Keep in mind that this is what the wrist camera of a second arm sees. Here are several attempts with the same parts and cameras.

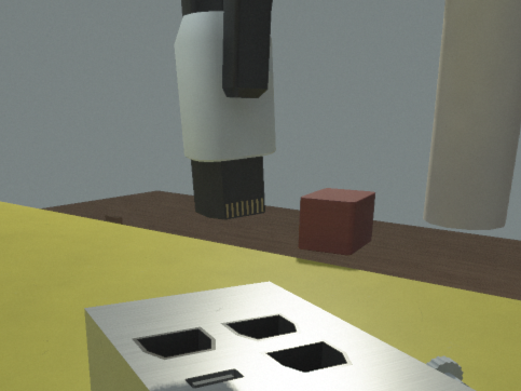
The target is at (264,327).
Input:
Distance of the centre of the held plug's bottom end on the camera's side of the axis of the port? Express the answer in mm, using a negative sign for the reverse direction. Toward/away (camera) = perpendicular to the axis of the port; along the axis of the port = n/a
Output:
-6.3
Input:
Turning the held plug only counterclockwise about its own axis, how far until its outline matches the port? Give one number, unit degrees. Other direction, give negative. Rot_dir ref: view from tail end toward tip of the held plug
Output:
0.6
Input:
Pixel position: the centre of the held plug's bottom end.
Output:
(234,212)

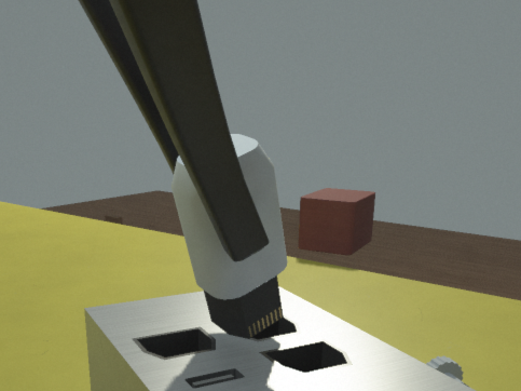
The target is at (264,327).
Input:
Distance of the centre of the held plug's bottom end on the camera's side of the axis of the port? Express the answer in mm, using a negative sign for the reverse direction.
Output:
2.5
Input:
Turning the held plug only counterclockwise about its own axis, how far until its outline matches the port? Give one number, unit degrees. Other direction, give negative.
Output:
-8.6
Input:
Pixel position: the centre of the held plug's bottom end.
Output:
(250,317)

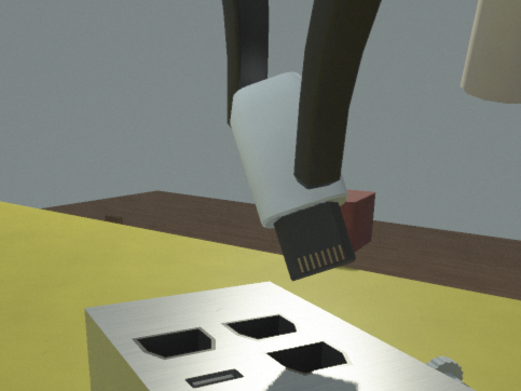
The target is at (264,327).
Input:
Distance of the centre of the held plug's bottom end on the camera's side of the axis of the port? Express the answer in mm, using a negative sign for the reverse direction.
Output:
8.1
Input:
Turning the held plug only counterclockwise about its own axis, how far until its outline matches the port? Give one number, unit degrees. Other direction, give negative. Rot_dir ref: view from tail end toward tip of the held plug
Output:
31.5
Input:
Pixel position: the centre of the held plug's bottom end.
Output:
(323,270)

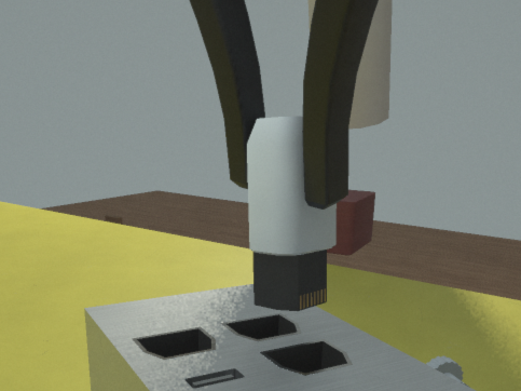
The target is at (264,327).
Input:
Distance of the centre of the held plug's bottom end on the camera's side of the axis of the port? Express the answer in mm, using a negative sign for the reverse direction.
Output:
-0.6
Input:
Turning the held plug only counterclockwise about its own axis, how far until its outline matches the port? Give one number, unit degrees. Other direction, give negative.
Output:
-16.9
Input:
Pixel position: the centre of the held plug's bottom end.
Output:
(293,303)

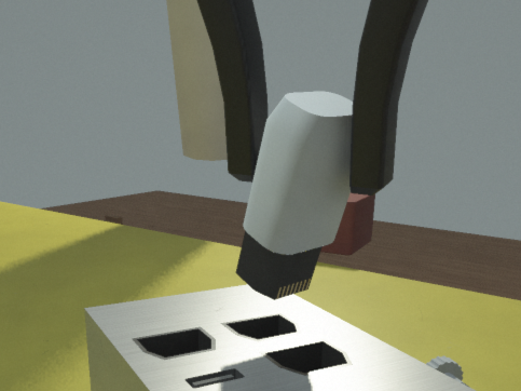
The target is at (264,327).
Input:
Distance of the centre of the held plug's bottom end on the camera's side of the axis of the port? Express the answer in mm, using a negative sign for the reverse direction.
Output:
1.5
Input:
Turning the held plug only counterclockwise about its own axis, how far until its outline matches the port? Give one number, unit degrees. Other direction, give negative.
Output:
-11.3
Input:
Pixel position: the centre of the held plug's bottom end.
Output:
(275,280)

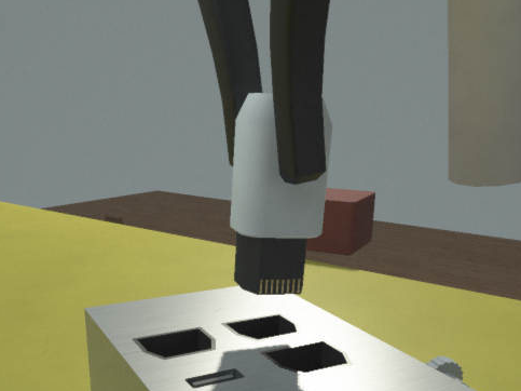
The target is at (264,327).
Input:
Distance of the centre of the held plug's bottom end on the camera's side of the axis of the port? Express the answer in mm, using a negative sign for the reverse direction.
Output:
2.2
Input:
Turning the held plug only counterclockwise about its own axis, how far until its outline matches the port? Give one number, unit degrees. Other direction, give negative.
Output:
12.2
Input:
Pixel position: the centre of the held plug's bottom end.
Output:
(271,287)

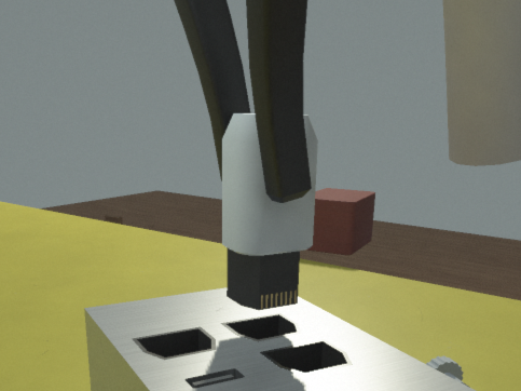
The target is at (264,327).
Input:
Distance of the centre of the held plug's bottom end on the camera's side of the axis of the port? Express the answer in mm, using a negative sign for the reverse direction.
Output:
0.0
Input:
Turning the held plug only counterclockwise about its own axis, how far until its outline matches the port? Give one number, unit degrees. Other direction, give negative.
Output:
0.0
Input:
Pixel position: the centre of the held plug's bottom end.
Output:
(265,300)

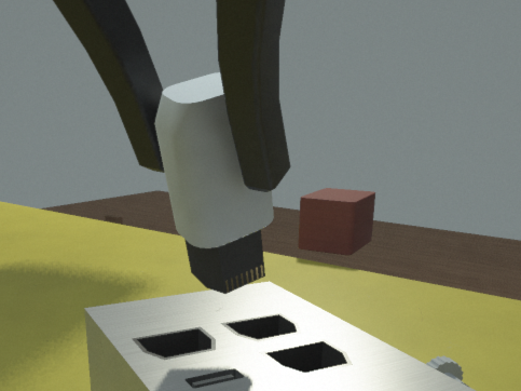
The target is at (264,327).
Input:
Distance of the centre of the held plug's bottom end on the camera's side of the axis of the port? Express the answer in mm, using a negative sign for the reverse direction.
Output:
4.9
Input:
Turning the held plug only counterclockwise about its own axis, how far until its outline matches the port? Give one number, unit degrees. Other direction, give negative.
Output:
-2.7
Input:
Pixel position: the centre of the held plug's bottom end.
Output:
(232,273)
